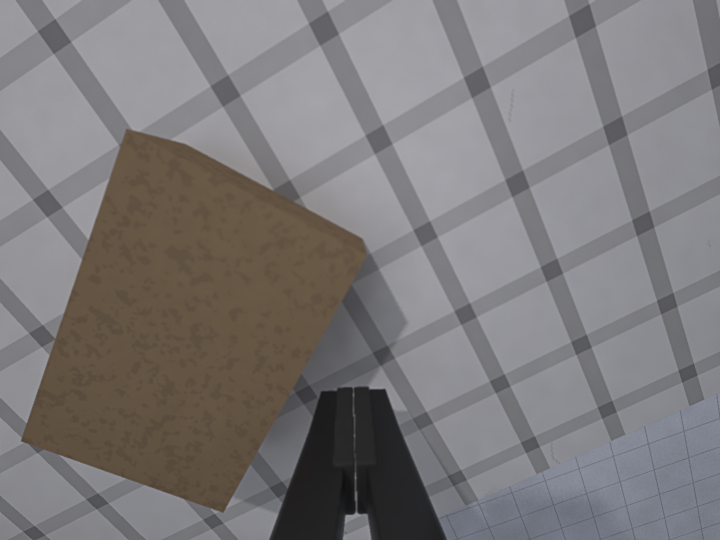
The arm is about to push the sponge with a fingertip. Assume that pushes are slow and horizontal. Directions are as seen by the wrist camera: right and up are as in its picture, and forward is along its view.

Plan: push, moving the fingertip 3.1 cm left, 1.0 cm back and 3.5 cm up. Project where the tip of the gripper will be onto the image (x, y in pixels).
[255, 312]

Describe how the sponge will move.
It slides, and turns counterclockwise by about 25° (seen from above).

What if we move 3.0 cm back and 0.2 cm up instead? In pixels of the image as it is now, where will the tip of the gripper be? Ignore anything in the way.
[351, 451]

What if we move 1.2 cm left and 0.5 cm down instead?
[318, 422]
